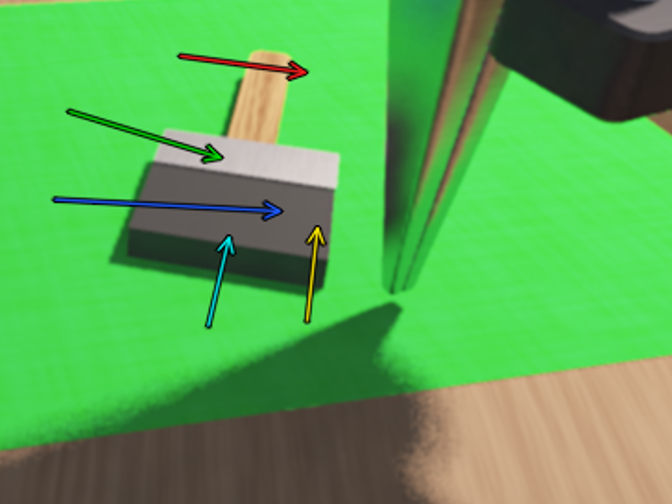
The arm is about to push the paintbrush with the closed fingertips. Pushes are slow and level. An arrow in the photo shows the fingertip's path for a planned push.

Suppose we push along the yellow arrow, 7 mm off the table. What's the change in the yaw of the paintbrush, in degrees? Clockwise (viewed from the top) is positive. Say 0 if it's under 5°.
-11
